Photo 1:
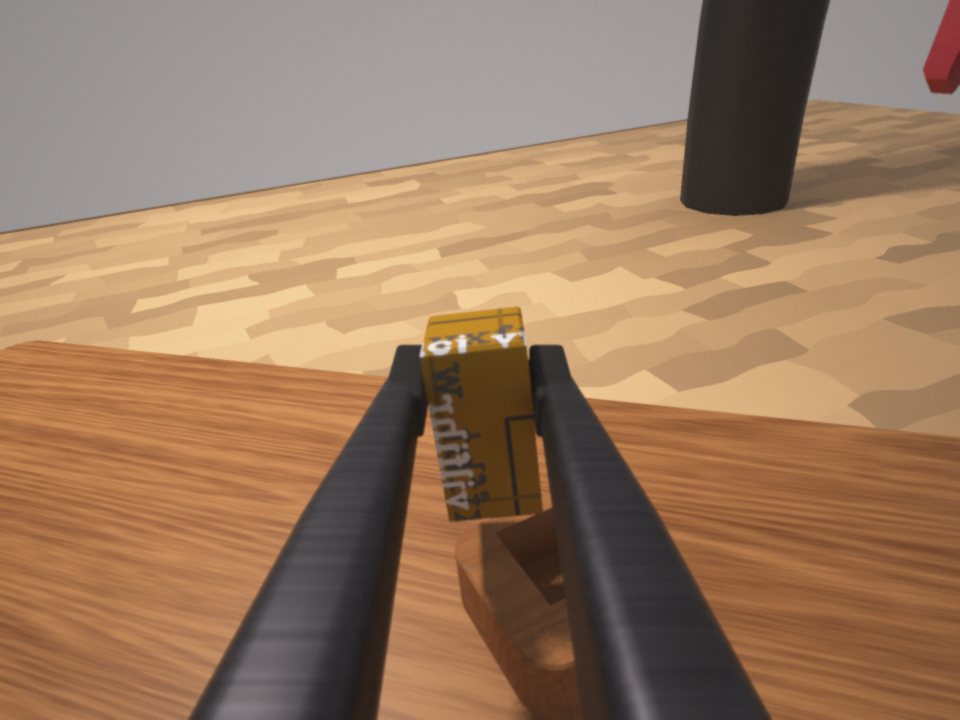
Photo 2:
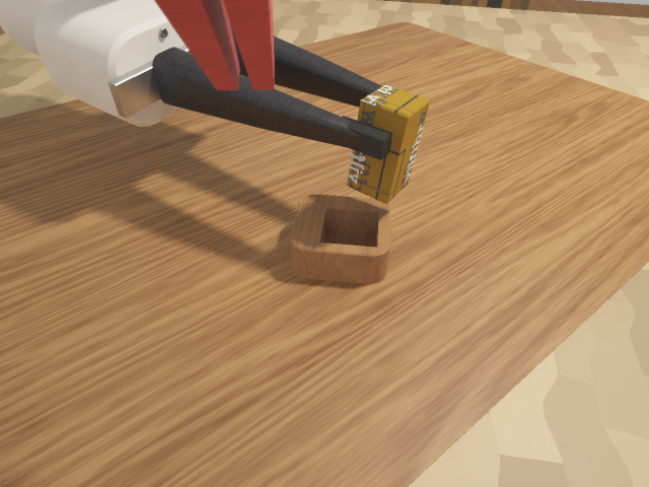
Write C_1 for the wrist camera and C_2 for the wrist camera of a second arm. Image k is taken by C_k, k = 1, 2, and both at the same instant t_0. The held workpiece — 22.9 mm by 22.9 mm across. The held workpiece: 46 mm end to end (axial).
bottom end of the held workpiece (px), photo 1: (495, 491)
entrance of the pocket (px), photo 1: (566, 545)
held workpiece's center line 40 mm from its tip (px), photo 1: (476, 351)
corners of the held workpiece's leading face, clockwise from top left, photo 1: (457, 471), (533, 464), (539, 514), (453, 522)
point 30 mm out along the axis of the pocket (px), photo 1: (564, 455)
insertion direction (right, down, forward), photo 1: [0.08, 0.87, 0.49]
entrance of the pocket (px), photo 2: (350, 226)
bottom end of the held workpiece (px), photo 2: (377, 186)
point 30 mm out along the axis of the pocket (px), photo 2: (353, 176)
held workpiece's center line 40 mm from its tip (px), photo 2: (393, 111)
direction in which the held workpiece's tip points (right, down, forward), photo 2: [-0.10, 0.74, 0.66]
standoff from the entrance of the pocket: 16.4 mm
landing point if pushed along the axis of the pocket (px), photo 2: (374, 212)
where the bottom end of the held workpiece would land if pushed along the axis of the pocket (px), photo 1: (499, 537)
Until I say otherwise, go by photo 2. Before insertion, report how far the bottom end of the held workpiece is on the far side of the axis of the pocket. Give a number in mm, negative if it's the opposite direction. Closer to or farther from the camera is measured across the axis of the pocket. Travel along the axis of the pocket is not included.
13.8
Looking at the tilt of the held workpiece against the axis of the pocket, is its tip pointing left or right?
left
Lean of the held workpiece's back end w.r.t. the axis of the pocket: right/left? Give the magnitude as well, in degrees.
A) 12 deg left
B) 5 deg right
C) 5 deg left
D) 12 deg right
B
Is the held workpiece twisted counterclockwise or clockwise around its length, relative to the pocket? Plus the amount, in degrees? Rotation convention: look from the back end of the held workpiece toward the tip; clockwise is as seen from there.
clockwise, 27 deg
